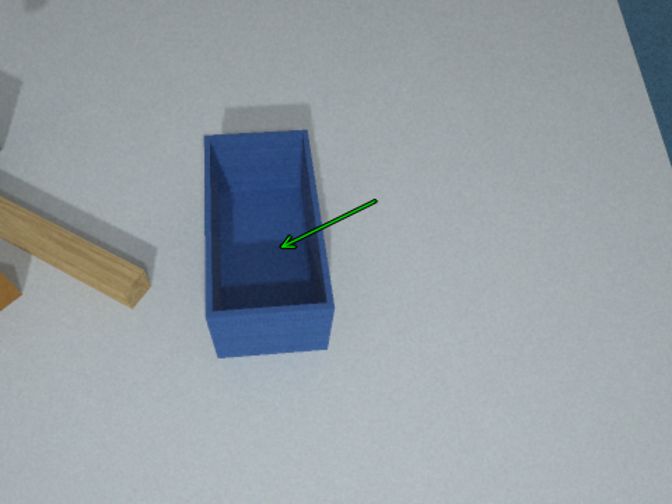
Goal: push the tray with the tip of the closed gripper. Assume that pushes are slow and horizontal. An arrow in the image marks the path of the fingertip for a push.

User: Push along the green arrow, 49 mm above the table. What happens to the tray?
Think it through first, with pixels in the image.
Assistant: The push goes from [375, 201] to [282, 246].
In the image, it goes mostly left.
The center of mass is at [264, 245]. Projected to the push's height, it's at [263, 222].
The push's line passes below the center of mass.
Pushing left, below the center of mass, turns it clockwise.
Answer: It slides, and turns clockwise by about 25° (seen from above).
